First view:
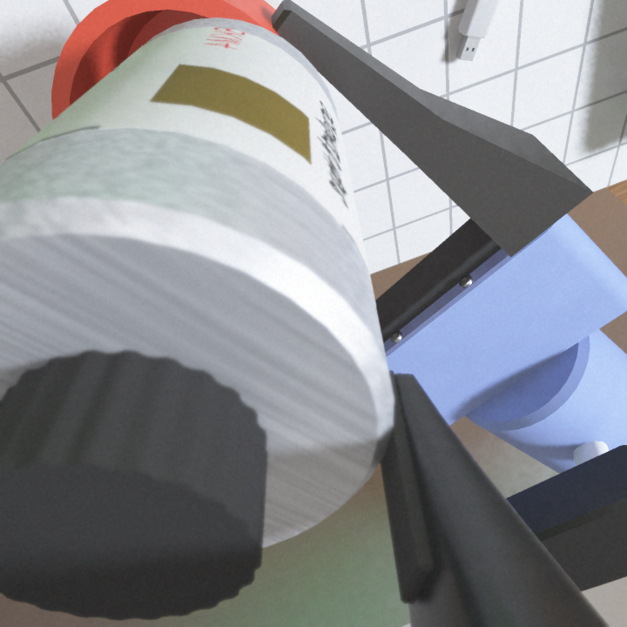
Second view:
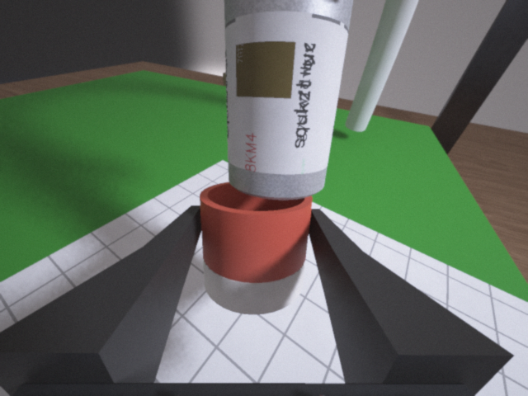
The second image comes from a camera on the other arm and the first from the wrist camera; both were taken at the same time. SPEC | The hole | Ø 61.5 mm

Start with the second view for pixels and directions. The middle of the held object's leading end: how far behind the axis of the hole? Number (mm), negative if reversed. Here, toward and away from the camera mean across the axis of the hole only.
-8.2
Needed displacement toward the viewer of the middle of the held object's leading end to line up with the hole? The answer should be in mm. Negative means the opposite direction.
-8.2
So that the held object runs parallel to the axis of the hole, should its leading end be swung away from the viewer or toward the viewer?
Toward
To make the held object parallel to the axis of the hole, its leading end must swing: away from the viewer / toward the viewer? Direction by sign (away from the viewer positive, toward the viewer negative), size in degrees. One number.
-5
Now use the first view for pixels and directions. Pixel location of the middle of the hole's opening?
(185, 142)
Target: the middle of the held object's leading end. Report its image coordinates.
(229, 144)
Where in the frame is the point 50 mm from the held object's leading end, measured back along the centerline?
(198, 248)
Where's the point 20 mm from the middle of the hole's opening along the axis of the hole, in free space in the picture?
(164, 167)
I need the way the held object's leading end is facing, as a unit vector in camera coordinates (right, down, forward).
[-0.02, -0.62, 0.79]
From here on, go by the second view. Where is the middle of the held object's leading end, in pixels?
(275, 182)
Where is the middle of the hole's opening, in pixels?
(256, 193)
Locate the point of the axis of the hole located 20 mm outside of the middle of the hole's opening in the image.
(257, 162)
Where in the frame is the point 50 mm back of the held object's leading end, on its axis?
(281, 88)
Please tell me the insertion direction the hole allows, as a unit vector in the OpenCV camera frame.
[-0.04, 0.95, 0.31]
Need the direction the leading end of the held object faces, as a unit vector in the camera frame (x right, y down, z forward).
[-0.04, 0.92, 0.40]
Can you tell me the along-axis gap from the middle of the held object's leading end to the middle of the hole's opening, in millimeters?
9.9 mm
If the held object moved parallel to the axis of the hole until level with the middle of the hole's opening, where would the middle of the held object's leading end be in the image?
(274, 198)
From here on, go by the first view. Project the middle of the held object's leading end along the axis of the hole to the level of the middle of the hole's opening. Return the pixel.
(236, 133)
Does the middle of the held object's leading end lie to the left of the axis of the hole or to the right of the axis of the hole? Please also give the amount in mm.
Right, 13.9 mm
